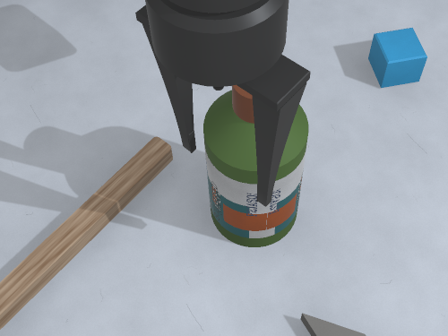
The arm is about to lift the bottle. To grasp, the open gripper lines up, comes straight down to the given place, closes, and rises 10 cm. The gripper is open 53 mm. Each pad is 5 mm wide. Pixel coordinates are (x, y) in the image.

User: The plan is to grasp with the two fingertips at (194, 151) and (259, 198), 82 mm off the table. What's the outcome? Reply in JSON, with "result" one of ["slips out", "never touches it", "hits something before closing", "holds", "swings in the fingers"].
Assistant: {"result": "slips out"}
